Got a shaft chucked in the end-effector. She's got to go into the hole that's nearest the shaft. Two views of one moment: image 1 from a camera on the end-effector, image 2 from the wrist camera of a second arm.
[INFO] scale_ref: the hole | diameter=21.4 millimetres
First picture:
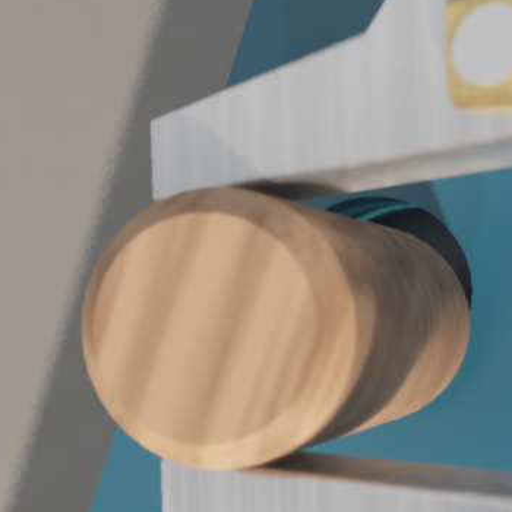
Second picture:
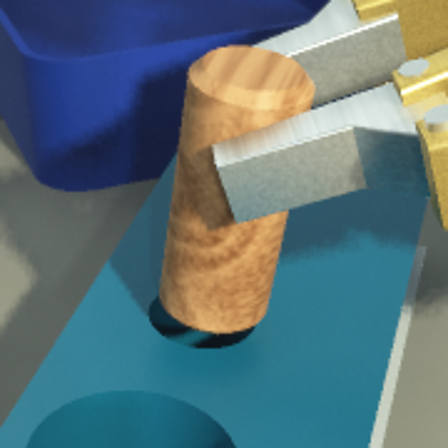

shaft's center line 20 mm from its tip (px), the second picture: (227, 217)
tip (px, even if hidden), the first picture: (366, 324)
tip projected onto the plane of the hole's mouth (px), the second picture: (209, 326)
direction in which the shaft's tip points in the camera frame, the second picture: [-0.10, 0.74, 0.67]
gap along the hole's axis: 4.5 mm
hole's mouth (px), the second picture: (202, 315)
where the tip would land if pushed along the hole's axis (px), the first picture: (378, 323)
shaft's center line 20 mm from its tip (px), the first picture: (311, 325)
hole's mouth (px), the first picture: (367, 292)
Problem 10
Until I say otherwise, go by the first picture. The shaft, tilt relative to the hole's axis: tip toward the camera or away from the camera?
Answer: away
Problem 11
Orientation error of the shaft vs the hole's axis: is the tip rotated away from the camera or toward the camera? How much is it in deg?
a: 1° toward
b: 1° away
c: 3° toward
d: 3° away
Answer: d
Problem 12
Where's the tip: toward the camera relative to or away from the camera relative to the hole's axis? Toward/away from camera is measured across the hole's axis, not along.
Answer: toward
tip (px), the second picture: (211, 307)
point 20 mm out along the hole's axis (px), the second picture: (212, 227)
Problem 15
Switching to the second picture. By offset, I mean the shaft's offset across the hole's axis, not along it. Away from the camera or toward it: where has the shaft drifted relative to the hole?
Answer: Toward it
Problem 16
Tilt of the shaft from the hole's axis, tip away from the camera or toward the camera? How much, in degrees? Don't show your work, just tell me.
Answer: 0°
